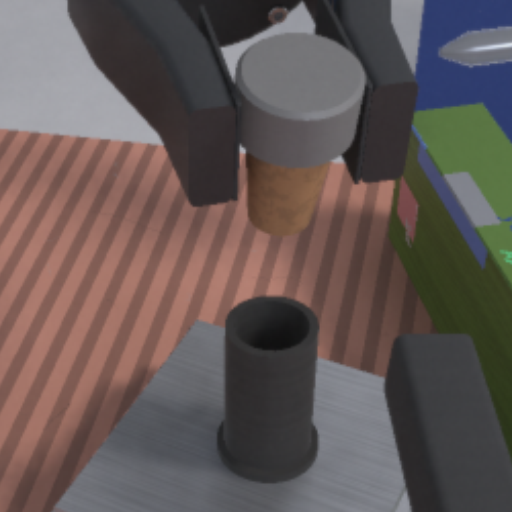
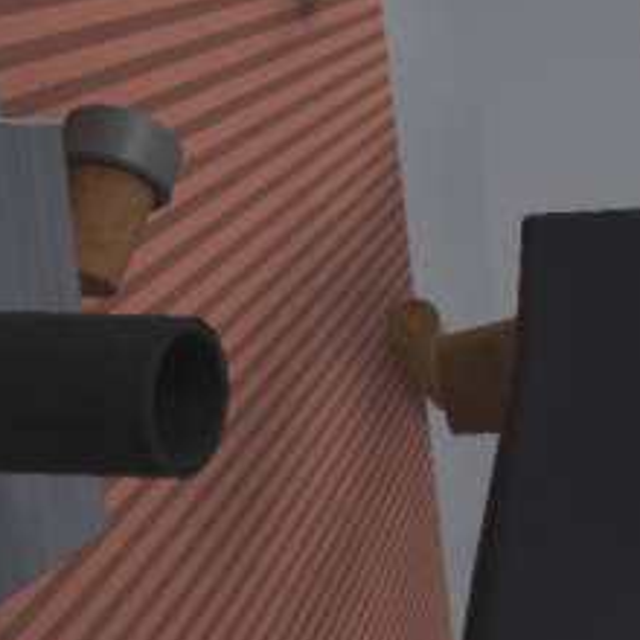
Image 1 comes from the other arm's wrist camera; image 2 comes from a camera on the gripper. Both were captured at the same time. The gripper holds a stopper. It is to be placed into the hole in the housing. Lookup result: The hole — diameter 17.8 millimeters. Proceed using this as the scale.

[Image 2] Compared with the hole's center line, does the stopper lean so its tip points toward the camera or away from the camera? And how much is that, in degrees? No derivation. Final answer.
Toward, 6°
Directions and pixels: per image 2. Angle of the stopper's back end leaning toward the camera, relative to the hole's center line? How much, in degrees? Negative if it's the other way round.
-6
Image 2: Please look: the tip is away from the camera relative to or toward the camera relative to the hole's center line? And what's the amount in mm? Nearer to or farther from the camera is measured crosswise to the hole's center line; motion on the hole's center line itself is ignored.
Away, 1.9 mm
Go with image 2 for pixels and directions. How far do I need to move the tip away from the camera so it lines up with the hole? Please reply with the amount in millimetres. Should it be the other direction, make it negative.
-1.9
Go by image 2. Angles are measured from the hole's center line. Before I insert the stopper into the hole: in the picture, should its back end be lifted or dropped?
Dropped
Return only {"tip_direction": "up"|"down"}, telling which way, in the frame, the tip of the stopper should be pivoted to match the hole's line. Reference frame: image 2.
{"tip_direction": "up"}
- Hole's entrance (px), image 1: [271, 325]
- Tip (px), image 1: [279, 212]
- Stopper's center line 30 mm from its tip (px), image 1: [295, 104]
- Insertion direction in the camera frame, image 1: [0.06, 0.74, 0.67]
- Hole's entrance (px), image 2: [190, 397]
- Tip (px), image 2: [446, 386]
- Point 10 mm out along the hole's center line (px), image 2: [262, 399]
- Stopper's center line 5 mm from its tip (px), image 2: [483, 380]
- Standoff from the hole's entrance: 34.4 mm
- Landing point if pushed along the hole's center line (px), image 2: [198, 379]
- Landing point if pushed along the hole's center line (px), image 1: [274, 333]
